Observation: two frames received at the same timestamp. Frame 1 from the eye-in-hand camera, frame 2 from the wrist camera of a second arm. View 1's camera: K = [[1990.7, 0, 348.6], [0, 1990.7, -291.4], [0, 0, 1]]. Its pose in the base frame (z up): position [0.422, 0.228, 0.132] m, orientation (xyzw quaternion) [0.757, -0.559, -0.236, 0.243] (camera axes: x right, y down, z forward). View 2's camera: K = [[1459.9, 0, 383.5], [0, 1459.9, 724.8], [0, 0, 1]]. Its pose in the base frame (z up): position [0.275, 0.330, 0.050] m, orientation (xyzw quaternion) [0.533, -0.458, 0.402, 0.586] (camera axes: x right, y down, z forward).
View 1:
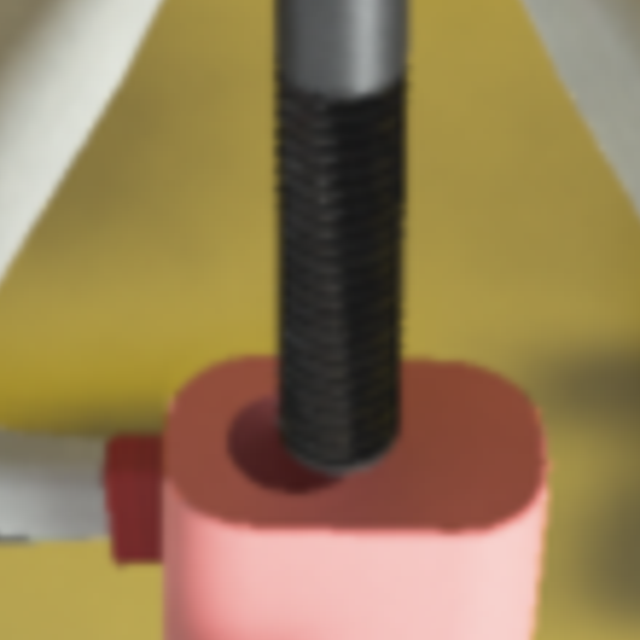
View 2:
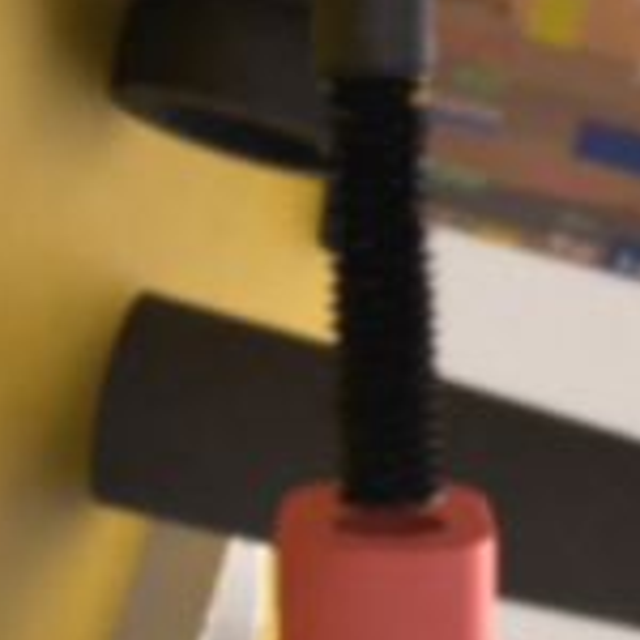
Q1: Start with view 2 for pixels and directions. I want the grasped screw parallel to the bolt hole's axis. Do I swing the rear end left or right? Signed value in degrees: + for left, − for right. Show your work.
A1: Tip at [389, 499]
30 mm back along its center line: [376, 137]
If it were straight, that would be at [390, 137]
The difference has a component of 13.5 px left
At about 12.2 px/mm, that's 13.5 / 12.2 = 1.1 mm
Its rear end leans asin(1.1 / 30) = 2° that way, so its tip points right
Answer: -2
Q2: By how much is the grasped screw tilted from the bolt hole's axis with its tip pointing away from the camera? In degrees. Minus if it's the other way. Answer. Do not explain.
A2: 2
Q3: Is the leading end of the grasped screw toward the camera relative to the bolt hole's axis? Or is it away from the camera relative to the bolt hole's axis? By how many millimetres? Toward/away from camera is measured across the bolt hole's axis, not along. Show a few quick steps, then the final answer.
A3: View 2: tip at [389, 499], bolt hole at [387, 523]
View 1: tip at [339, 430], bolt hole at [294, 440]
Let g be the gap along the axis, d the offset away from view 2's camera, and s the offset to the right in view 2
s ≈ 0.2 mm
In view 2 it looks 2.1 mm out along the axis: 0.98 g + 0.21 d = 2.1
In view 1 it looks 3.5 mm across the axis (right is positive): 1.0 d = 3.5
Solving: g = 1.4 mm, d = 3.5 mm
Answer: 3.5 mm away
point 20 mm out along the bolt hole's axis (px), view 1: [301, 242]
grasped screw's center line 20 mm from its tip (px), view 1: [340, 224]
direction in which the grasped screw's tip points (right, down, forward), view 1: [-0.01, 0.92, 0.39]
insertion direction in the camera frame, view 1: [-0.04, 0.90, 0.43]
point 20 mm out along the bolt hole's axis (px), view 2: [387, 285]
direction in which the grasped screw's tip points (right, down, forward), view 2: [0.04, 0.93, 0.37]
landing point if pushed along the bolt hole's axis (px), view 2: [389, 515]
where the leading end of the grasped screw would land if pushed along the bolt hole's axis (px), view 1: [338, 444]
